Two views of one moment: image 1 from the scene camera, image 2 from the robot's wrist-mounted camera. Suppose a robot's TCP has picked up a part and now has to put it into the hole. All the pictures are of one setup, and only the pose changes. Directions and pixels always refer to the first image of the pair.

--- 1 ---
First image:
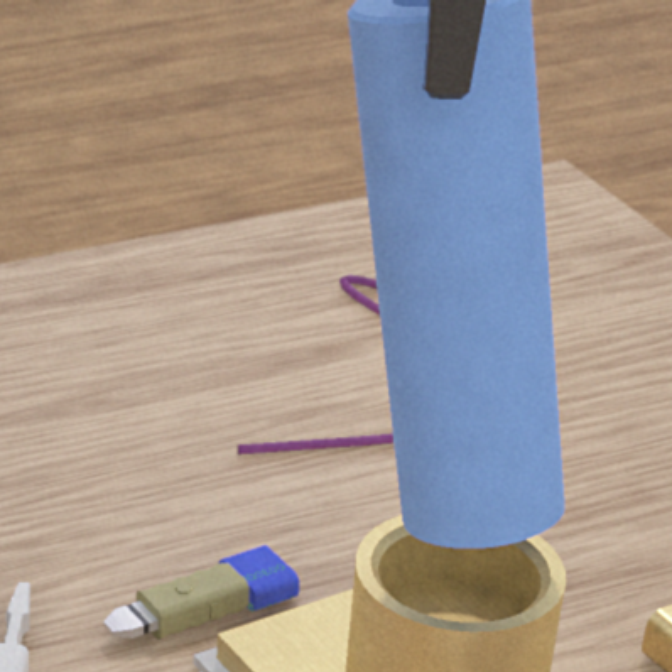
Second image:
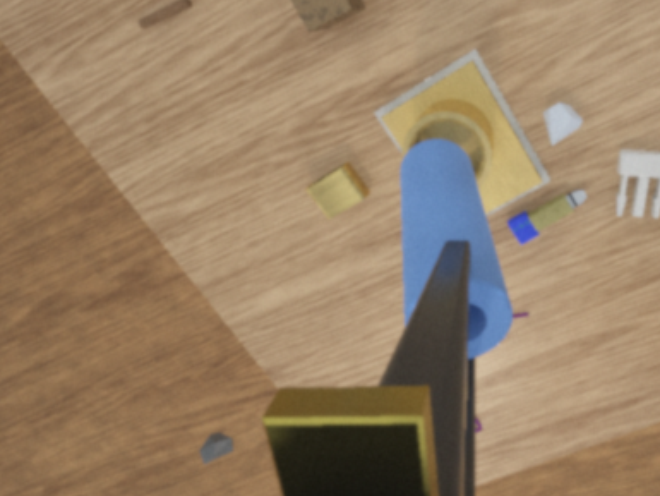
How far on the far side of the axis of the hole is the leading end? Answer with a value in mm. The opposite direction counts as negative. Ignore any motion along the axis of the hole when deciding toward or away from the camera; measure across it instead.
+5.6

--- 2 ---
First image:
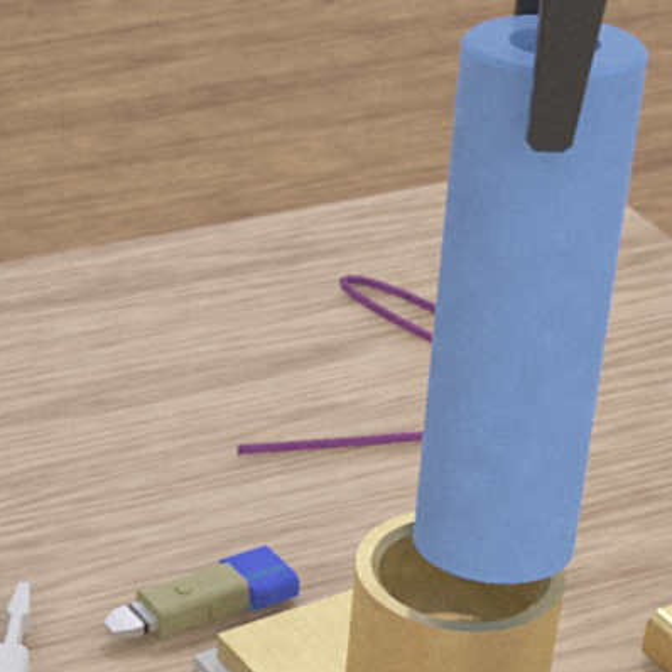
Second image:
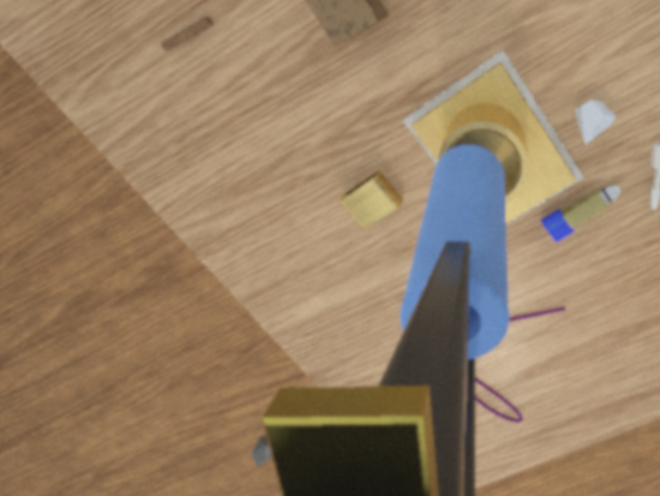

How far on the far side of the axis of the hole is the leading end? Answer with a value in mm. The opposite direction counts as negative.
+5.3

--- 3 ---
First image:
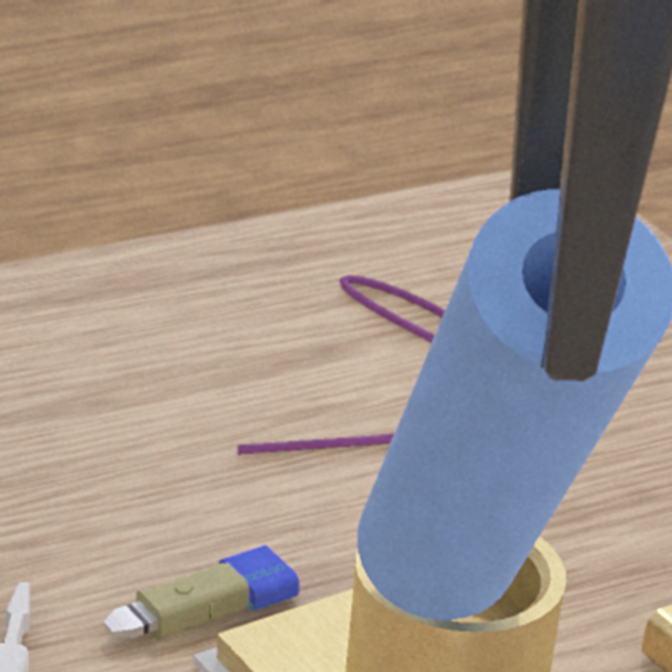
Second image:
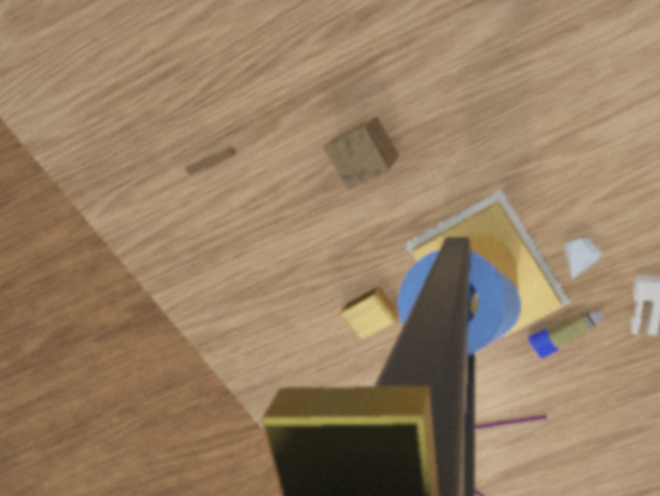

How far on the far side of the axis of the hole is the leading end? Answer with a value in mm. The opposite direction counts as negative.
-5.8

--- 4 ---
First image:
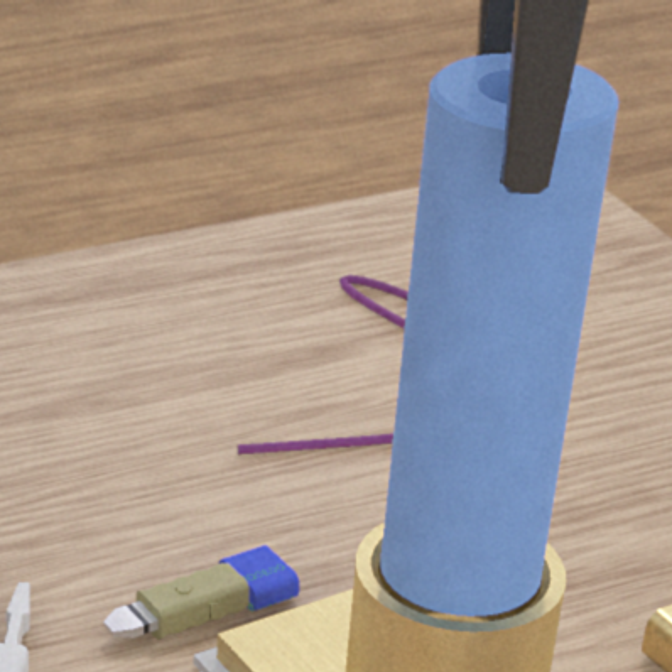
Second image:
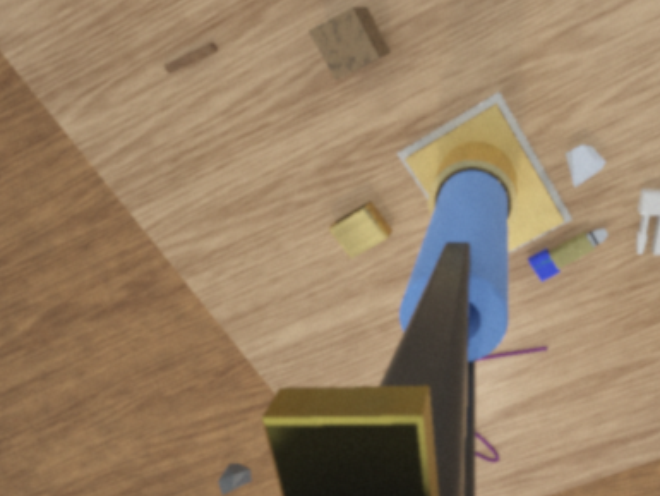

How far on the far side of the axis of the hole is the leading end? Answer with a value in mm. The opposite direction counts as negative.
0.0
